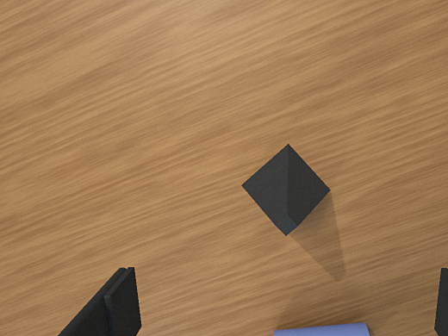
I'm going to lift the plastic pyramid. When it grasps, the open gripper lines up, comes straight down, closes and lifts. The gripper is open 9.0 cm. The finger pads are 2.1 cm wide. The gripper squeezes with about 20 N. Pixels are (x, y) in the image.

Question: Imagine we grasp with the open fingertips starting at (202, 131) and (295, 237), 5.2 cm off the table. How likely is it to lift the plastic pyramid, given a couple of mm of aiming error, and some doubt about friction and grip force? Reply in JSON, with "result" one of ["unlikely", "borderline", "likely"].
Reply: {"result": "likely"}
